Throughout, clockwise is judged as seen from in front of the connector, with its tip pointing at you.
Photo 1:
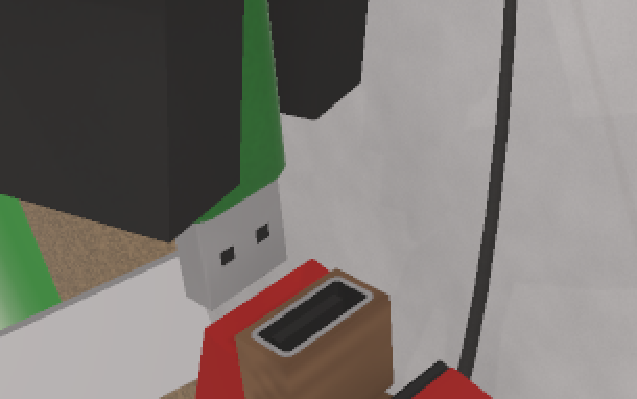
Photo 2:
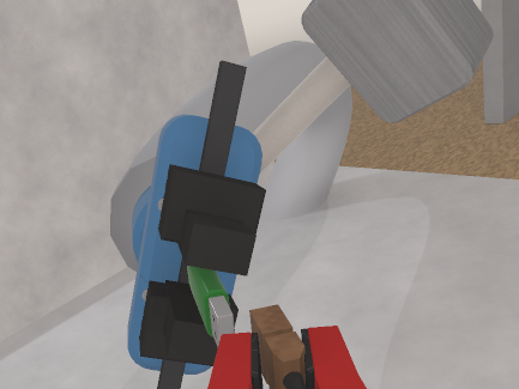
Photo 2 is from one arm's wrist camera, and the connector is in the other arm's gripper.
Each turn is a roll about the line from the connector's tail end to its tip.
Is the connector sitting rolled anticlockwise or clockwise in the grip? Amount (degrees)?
anticlockwise, 19°

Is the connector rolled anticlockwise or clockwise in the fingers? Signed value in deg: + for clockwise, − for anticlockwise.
-19
